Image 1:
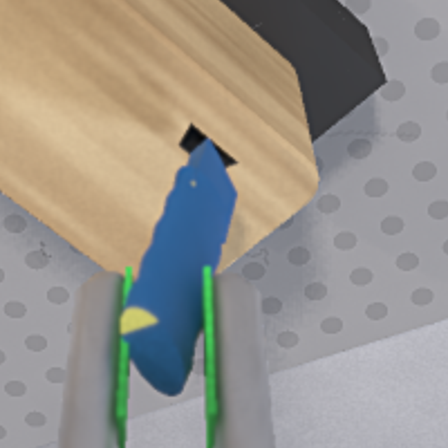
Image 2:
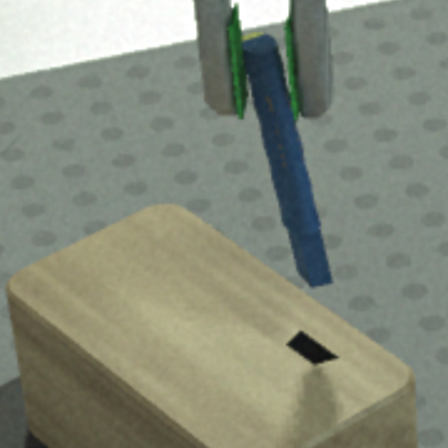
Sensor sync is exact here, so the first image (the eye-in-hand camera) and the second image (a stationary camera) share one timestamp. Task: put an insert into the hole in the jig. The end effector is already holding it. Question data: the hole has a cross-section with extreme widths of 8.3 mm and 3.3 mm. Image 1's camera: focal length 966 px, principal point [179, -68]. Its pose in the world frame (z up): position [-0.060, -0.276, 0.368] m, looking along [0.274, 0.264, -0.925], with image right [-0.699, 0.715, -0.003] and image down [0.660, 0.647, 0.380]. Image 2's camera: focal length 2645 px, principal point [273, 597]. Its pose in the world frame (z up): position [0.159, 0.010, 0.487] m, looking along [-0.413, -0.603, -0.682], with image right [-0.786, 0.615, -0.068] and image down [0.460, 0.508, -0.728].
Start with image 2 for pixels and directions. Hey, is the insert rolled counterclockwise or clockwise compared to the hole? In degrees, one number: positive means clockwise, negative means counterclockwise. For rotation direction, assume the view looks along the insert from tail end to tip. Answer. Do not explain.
+18
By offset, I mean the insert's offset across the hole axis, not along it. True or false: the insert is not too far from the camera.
False
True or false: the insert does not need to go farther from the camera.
True
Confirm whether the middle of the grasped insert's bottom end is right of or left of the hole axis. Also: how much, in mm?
right, 1 mm
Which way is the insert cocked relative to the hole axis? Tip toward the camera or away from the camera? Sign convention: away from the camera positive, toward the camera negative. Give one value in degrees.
-11
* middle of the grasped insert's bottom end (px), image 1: [212, 168]
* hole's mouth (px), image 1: [205, 151]
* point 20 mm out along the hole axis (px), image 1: [209, 259]
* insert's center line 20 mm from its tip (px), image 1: [182, 260]
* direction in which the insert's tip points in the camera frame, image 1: [0.18, -0.22, 0.96]
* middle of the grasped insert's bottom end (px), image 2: [314, 277]
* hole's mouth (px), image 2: [309, 349]
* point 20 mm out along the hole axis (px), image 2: [301, 229]
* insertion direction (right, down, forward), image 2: [0.07, 0.73, 0.68]
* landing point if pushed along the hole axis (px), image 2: [318, 331]
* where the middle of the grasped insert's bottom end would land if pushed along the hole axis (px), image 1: [210, 124]
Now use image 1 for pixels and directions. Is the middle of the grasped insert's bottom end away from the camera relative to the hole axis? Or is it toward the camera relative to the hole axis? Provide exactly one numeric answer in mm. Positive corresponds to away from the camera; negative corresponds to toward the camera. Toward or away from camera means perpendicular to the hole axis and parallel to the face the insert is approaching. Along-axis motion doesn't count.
-4
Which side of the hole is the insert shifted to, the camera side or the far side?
The camera side, 4 mm.
